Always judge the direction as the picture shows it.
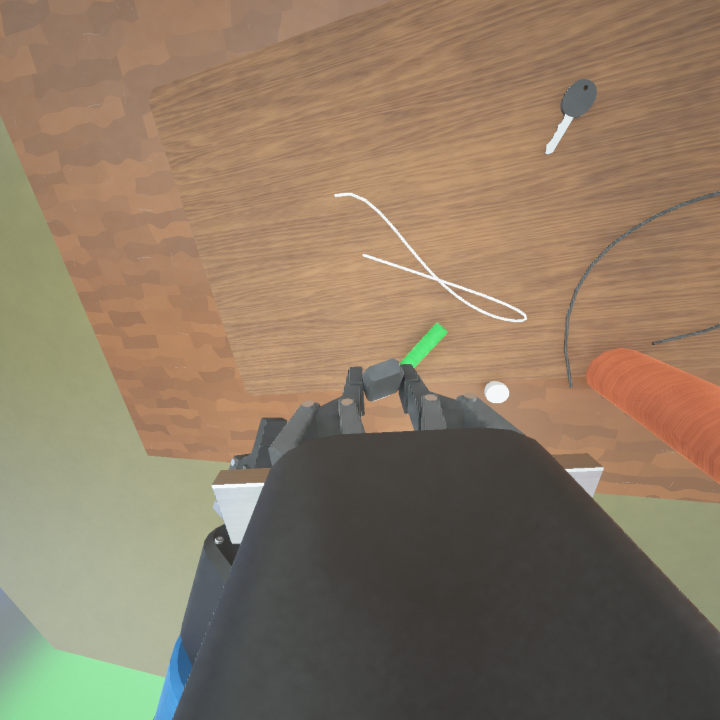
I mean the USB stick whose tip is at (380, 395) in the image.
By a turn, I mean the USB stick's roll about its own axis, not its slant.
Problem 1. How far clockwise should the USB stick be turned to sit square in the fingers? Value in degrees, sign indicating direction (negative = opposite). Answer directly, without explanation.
17
